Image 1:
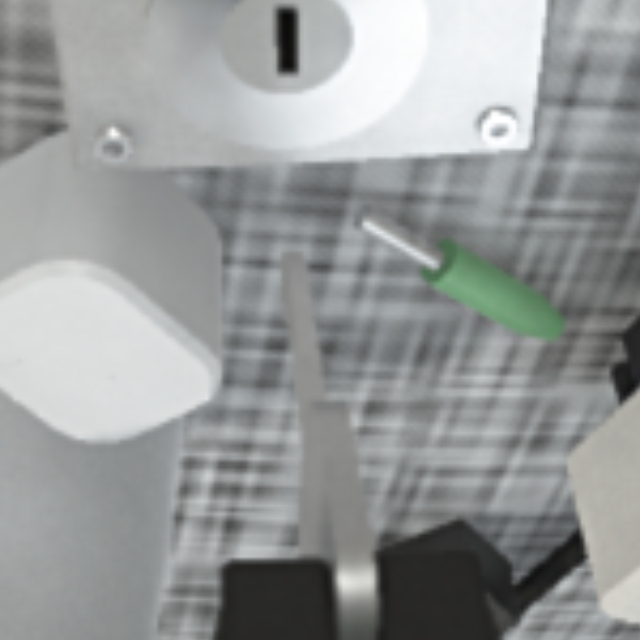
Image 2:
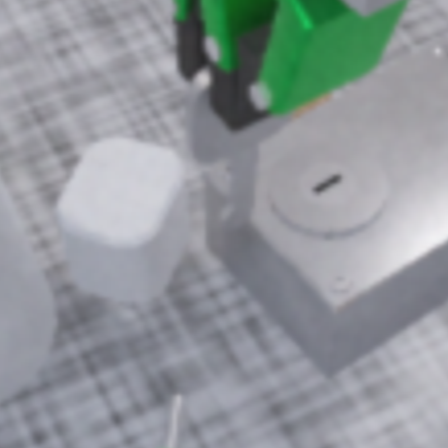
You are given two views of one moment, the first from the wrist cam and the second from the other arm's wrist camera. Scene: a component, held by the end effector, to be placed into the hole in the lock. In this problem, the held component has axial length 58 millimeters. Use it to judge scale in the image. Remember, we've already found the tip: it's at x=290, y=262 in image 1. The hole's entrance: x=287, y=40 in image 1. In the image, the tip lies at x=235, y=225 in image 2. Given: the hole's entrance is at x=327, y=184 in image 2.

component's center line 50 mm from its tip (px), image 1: x=340, y=617
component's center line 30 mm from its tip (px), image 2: x=240, y=145
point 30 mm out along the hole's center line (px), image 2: x=335, y=101
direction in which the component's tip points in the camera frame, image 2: [0.00, 0.50, 0.87]
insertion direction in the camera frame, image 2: [0.05, 0.51, 0.86]
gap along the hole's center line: 4.9 mm
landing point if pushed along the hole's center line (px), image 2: x=235, y=237
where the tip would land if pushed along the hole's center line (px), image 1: x=288, y=234
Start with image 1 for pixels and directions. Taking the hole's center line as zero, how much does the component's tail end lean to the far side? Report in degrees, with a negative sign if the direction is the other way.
-2
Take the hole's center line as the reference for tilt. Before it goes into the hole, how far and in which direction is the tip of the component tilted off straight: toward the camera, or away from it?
2° away from the camera
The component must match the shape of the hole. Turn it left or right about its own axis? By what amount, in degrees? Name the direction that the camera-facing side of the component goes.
left, 3°
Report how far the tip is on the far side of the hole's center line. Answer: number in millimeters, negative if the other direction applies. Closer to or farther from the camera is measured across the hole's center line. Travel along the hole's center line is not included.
29.4
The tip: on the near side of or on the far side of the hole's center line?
far side
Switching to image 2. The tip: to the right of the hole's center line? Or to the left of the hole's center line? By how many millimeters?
left, 22.9 mm
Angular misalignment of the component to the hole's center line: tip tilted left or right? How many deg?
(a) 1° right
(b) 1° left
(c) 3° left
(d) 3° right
c
